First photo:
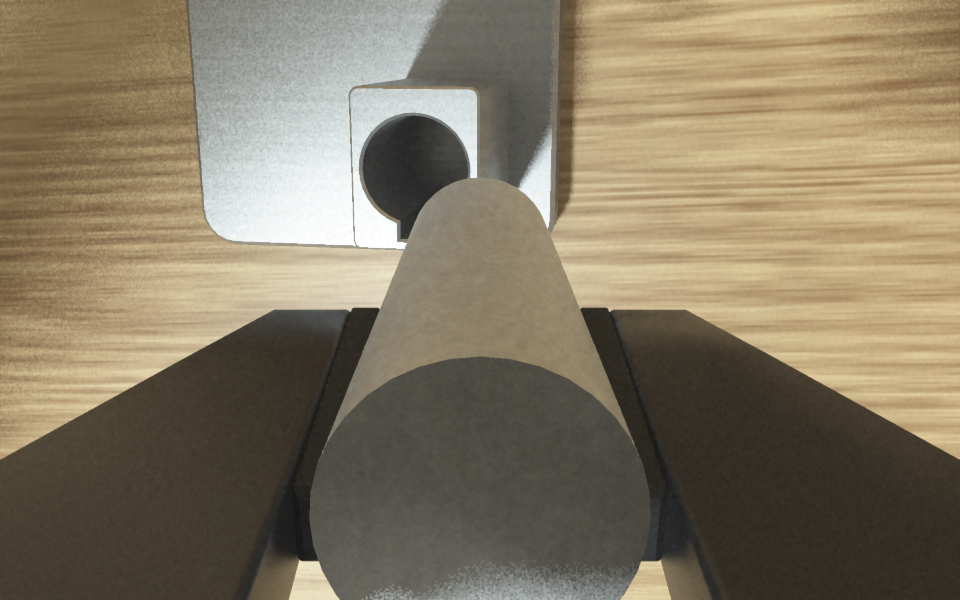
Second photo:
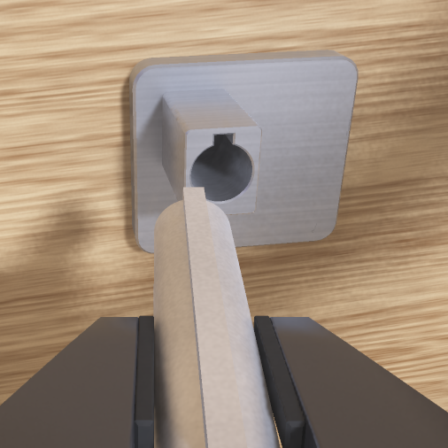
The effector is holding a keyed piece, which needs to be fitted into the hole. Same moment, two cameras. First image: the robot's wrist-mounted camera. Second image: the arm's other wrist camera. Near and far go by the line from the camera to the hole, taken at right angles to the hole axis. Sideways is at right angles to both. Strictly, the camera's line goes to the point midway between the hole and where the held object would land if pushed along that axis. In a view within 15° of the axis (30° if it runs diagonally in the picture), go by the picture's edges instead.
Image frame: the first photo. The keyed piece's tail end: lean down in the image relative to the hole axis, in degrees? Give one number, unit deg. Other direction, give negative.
-1

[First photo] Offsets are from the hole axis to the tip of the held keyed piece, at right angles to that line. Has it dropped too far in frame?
Yes

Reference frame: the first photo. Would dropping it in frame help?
No

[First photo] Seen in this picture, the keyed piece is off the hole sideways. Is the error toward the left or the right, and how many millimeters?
Toward the right, 16.1 mm
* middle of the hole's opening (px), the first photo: (414, 170)
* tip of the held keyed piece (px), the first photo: (480, 246)
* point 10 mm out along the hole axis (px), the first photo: (399, 179)
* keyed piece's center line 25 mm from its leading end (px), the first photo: (480, 301)
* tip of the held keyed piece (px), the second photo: (192, 232)
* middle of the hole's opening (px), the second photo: (222, 173)
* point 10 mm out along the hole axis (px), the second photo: (232, 189)
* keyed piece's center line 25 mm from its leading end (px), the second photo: (200, 304)
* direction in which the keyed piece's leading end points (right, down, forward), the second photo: [0.03, -0.46, 0.89]
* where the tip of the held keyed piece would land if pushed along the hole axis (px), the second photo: (162, 165)
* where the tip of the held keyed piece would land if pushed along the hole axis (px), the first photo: (516, 196)
